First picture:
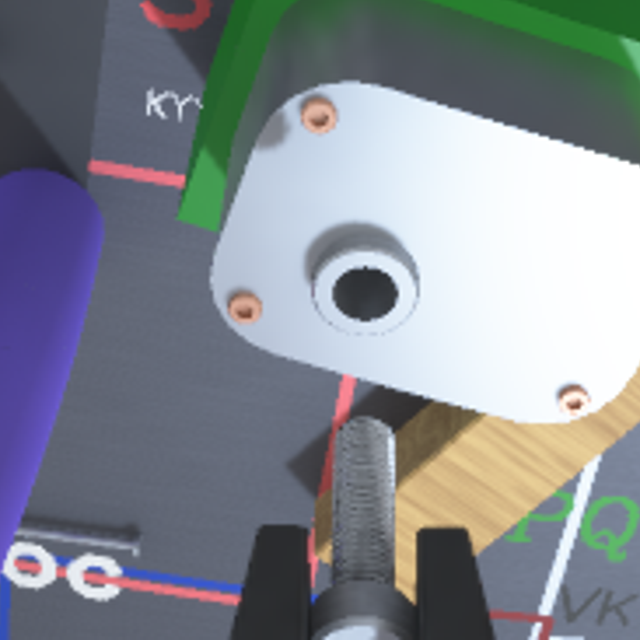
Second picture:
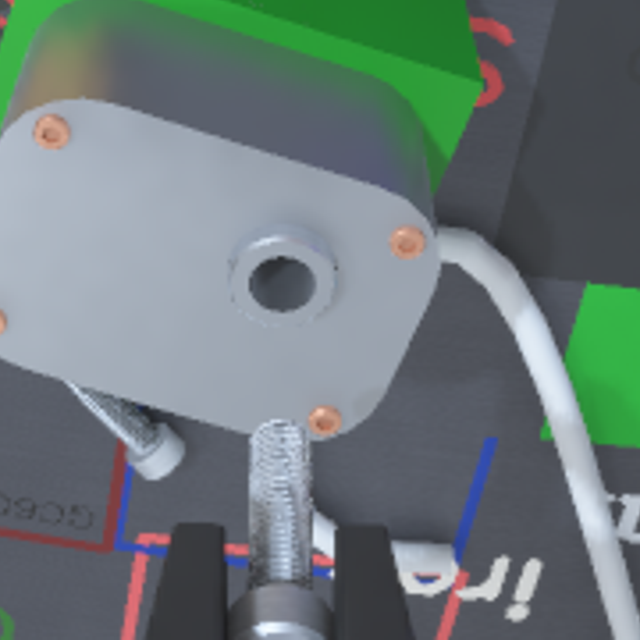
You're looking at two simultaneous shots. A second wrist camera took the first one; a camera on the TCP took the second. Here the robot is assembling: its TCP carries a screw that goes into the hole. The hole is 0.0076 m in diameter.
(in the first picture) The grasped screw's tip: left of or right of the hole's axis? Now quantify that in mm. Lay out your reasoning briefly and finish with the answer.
Leading end at [363, 438], hole at [365, 294]
Gap along the axis ≈ 27.5 mm
Pushed straight in, it lands at [365, 289]
Its miss has a component of 0.2 px left
Scale that way ≈ 8.77 px/mm
Offset = 0.2 / 8.77 = 0.0 mm
=> 0.0 mm
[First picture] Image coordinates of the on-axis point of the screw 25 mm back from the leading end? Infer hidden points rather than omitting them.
[362, 611]
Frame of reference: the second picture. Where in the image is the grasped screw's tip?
[281, 440]
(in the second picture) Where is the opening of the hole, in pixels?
[282, 284]
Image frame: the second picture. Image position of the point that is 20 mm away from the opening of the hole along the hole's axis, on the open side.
[281, 391]
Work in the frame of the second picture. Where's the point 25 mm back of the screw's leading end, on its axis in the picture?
[279, 617]
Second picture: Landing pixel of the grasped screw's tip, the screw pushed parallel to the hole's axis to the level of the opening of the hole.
[282, 289]
